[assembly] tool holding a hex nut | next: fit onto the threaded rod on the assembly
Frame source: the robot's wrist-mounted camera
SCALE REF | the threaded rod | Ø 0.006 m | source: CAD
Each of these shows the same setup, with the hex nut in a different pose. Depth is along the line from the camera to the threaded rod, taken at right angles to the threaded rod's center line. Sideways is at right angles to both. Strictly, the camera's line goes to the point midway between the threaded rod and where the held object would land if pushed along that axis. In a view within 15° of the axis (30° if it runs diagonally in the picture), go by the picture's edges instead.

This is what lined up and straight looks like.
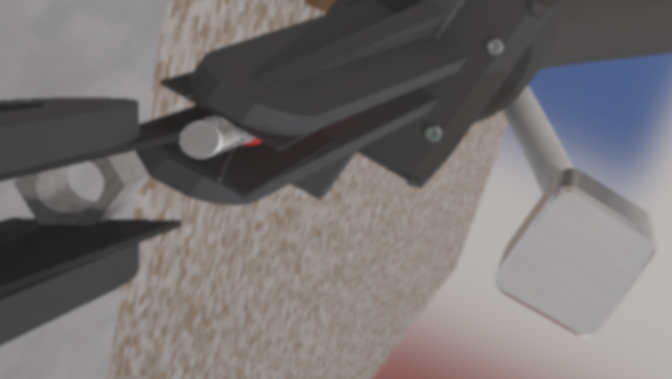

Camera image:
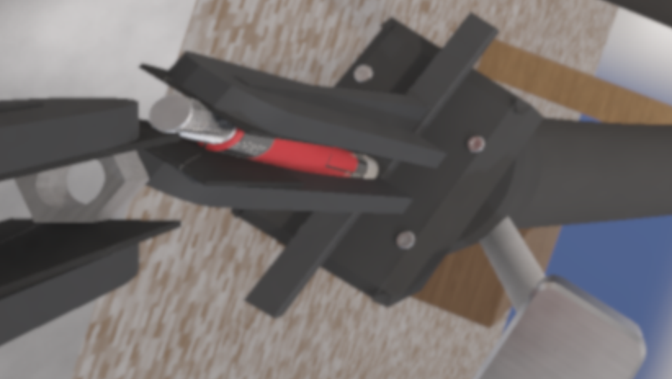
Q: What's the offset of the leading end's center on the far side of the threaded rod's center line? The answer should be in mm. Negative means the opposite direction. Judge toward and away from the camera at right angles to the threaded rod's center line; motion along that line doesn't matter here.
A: -6.3
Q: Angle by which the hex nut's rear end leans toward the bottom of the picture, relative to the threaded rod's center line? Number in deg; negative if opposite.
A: 8
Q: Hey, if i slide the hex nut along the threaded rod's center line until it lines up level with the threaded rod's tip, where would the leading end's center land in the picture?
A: [182, 188]
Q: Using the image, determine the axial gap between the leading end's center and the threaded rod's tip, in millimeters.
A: 19.9 mm

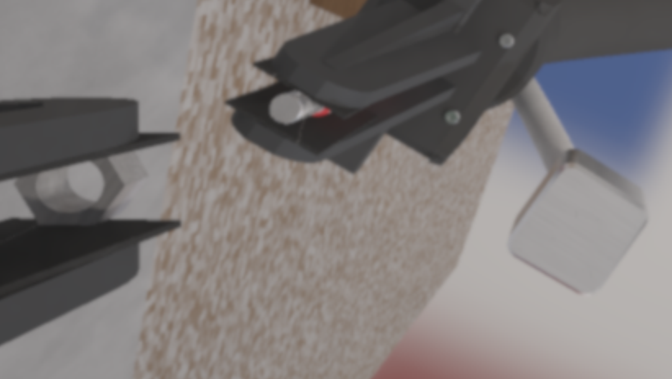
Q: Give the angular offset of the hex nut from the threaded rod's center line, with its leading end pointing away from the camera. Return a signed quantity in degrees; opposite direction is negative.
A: 0
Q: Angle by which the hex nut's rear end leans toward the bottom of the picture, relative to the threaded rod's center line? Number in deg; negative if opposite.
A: 0
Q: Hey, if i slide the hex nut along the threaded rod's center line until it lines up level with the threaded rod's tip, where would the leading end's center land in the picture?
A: [286, 110]
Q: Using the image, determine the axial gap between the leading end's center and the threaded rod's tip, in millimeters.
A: 55.2 mm

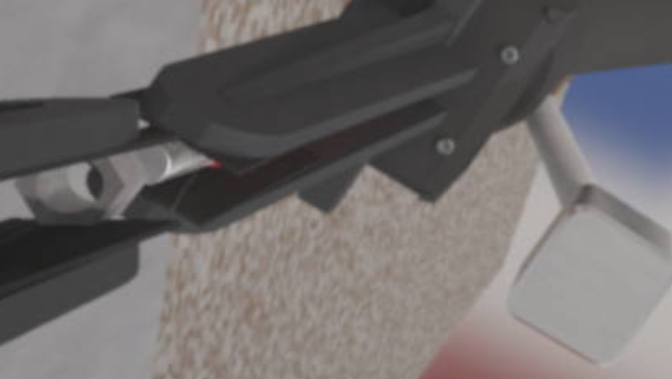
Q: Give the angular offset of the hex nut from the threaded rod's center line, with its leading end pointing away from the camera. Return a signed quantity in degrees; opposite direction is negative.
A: 3
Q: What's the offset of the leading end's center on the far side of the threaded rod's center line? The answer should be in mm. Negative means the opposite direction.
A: -1.7
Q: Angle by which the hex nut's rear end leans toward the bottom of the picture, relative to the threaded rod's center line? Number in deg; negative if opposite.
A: 1
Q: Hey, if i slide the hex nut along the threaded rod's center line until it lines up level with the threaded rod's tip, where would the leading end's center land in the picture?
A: [158, 156]
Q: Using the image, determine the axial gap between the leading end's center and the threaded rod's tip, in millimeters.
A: 11.0 mm

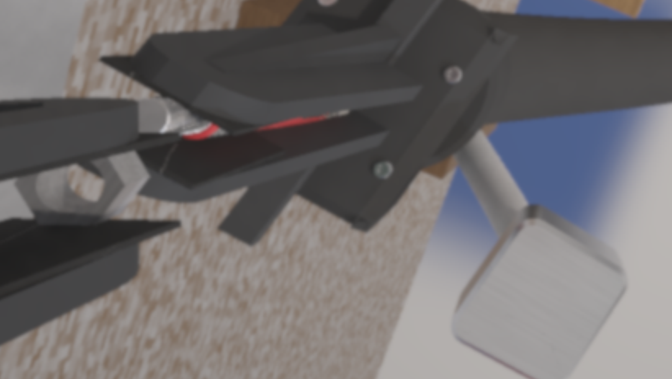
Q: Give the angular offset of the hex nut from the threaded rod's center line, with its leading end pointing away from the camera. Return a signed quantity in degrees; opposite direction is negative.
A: -6
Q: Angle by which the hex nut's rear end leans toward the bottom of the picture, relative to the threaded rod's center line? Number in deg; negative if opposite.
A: 6
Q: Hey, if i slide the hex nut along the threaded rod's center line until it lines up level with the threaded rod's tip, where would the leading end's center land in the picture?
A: [145, 165]
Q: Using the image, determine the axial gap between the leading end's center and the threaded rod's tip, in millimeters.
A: 11.2 mm

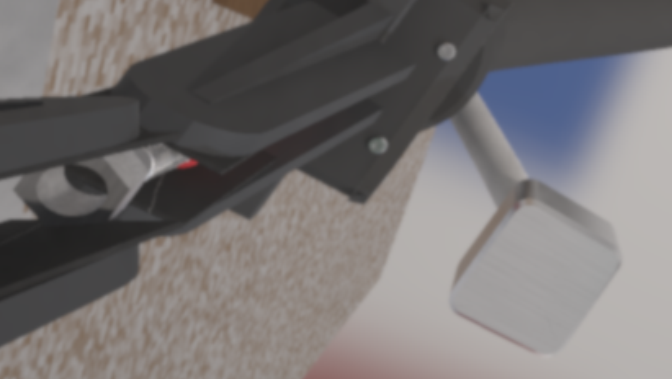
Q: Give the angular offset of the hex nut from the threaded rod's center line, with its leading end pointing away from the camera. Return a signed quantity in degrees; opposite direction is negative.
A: -5
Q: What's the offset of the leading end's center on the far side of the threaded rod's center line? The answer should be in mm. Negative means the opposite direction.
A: -1.5
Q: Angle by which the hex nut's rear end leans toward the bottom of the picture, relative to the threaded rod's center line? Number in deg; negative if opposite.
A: 11
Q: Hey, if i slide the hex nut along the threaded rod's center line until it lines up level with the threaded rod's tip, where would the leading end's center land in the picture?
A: [137, 155]
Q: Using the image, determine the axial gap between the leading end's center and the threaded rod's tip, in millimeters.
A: 9.7 mm

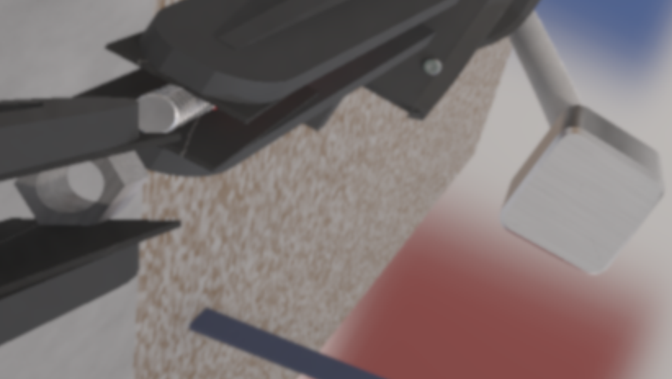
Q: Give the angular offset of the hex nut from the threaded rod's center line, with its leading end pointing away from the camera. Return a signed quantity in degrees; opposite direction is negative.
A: 5
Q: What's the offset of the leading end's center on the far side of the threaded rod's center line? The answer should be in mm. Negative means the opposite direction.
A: 2.1
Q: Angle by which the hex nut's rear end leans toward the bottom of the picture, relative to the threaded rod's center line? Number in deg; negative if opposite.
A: -7
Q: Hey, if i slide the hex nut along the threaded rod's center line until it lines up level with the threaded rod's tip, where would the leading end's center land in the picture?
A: [156, 144]
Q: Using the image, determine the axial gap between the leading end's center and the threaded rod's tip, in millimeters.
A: 11.6 mm

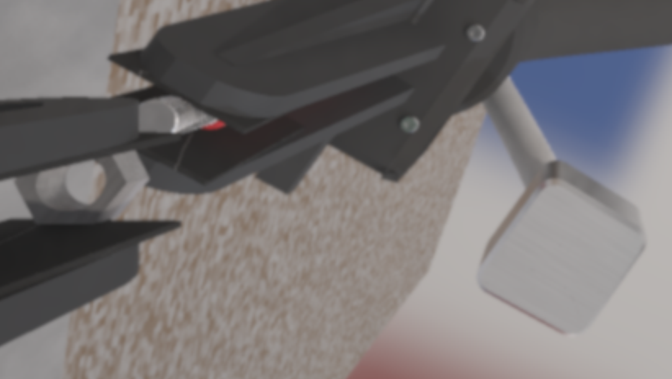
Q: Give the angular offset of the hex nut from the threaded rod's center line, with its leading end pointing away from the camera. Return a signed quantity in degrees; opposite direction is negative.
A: 3
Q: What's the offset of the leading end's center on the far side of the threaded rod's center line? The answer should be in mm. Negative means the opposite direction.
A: 1.7
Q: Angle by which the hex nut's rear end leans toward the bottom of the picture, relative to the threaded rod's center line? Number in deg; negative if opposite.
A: -7
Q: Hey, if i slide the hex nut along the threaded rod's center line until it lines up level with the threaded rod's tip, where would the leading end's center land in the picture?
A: [153, 157]
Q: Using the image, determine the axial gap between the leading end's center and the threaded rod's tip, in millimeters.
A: 12.2 mm
